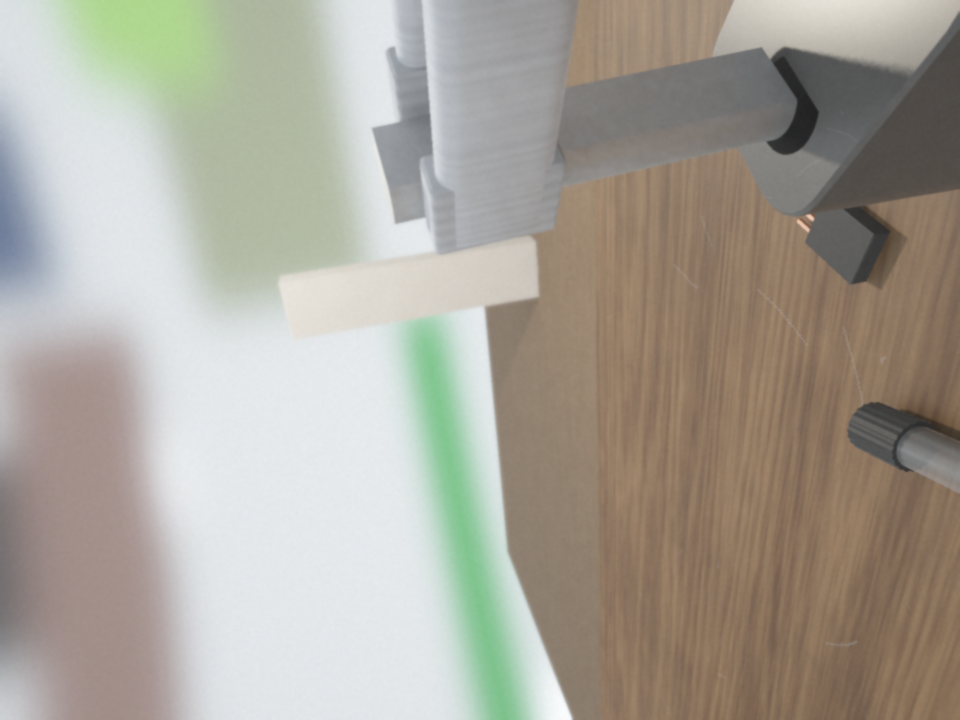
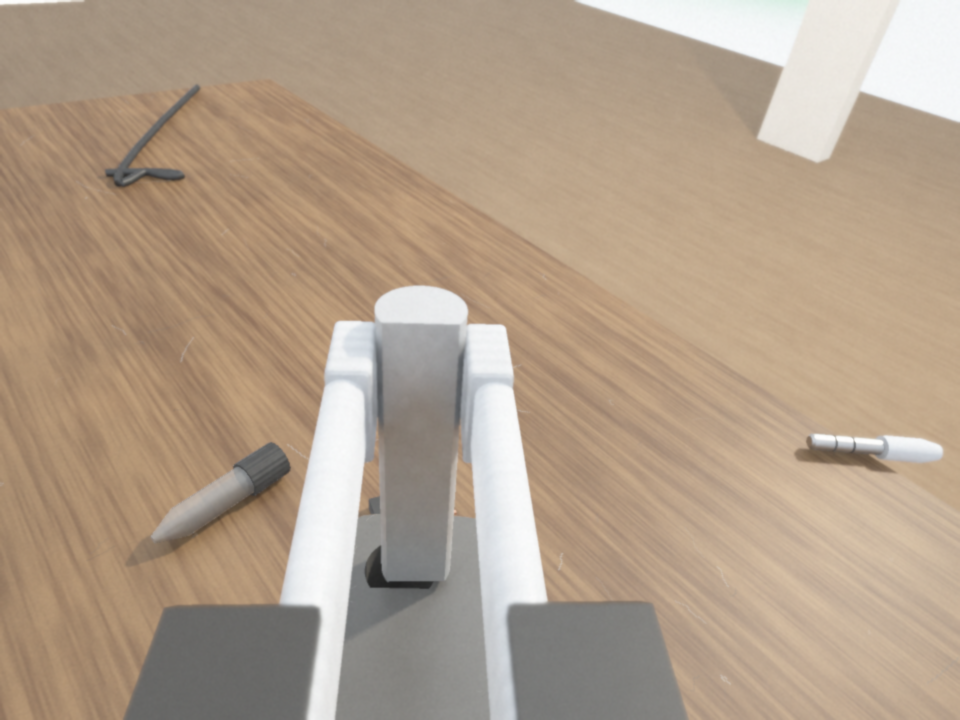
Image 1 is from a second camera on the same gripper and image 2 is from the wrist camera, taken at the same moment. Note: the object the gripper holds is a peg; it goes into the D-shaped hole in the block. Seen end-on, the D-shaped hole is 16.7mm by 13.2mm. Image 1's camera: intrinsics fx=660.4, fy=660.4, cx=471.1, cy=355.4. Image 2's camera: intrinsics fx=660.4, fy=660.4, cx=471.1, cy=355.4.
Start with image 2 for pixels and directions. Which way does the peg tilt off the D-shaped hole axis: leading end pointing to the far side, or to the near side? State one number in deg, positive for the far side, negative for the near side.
-3.2

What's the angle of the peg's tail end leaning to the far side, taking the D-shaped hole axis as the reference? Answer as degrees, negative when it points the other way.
3.2

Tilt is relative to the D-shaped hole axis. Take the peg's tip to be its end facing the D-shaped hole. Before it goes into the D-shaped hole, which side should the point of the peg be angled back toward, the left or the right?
It should be angled back toward the left.

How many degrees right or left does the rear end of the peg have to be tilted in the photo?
2.4° right.

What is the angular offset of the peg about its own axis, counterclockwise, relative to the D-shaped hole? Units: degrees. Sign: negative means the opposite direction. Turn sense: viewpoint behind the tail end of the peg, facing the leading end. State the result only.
0.0
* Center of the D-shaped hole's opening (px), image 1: (787, 105)
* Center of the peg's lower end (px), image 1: (768, 93)
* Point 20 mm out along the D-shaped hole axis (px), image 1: (681, 120)
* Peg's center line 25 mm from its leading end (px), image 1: (636, 122)
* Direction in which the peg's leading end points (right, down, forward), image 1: [0.96, -0.24, 0.12]
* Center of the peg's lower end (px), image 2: (416, 564)
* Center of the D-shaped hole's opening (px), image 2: (400, 569)
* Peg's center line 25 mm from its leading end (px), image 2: (417, 489)
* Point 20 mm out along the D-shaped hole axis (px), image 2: (404, 516)
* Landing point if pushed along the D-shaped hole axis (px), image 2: (415, 569)
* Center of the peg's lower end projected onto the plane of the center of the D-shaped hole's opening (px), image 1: (777, 92)
